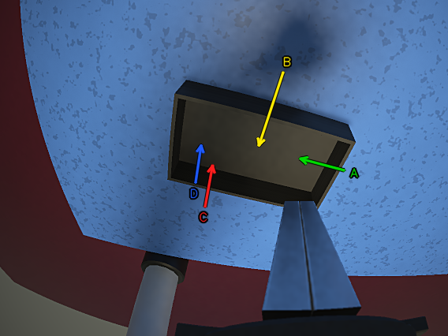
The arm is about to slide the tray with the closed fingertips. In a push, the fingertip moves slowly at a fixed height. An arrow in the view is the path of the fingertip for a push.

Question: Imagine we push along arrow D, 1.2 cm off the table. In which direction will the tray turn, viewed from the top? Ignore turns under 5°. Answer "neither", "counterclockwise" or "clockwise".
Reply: clockwise
